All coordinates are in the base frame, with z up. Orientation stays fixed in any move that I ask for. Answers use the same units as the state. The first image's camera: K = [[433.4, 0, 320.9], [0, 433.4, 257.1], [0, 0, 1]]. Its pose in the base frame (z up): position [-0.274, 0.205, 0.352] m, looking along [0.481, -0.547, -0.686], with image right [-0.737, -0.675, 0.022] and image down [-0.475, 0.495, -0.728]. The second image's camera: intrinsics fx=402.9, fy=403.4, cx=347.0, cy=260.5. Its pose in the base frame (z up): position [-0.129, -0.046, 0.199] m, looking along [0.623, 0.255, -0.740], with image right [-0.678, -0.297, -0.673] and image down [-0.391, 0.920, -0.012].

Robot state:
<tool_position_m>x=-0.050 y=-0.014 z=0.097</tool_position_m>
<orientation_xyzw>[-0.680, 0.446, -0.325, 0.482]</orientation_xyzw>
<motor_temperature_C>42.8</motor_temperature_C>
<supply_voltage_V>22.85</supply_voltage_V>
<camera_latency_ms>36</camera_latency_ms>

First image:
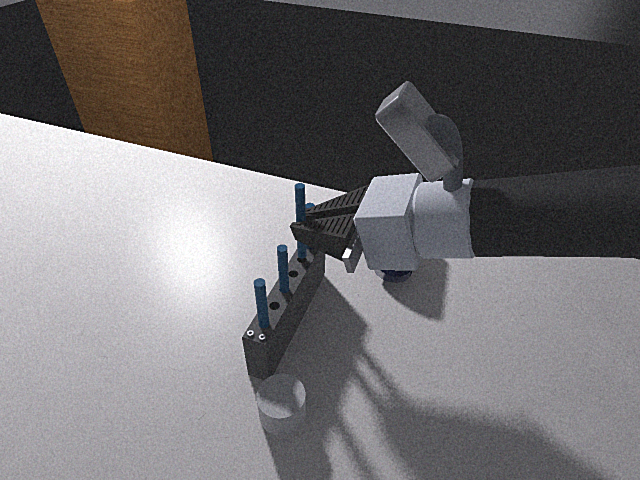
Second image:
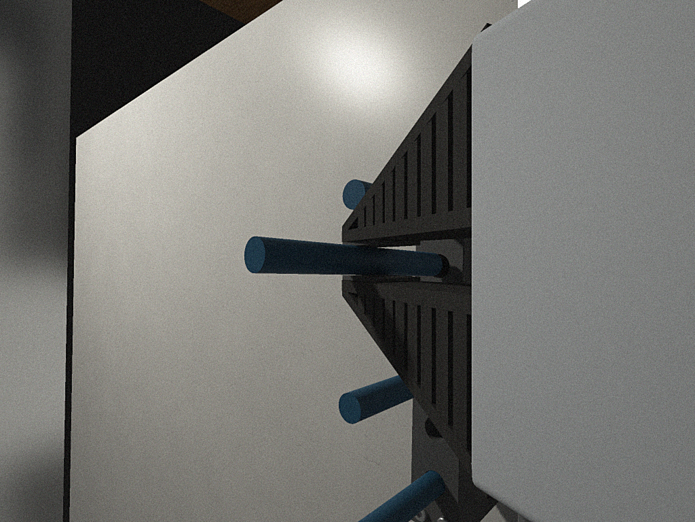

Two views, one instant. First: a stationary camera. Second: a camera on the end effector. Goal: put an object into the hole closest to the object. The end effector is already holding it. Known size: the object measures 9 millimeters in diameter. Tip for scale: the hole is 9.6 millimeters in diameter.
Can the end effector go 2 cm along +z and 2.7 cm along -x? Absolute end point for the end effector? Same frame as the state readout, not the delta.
x=-0.077 y=-0.014 z=0.117
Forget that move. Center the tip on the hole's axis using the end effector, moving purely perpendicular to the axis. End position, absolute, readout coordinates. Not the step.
x=-0.050 y=-0.013 z=0.097
